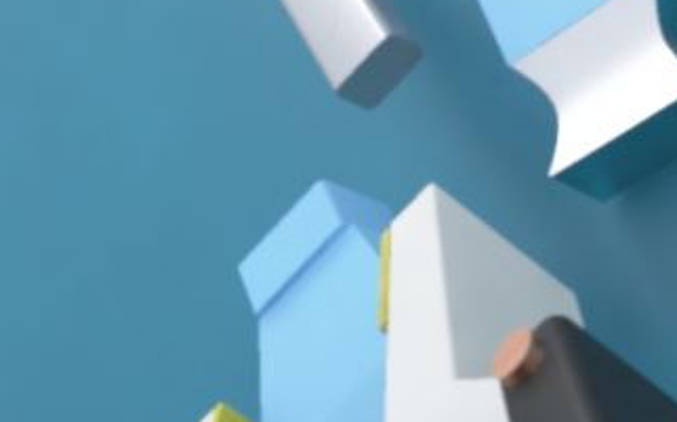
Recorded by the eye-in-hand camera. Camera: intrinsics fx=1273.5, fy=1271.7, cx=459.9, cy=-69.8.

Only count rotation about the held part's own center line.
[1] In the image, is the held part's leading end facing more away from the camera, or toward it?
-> Away

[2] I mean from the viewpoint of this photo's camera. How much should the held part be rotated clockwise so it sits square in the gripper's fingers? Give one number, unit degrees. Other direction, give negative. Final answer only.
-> 0
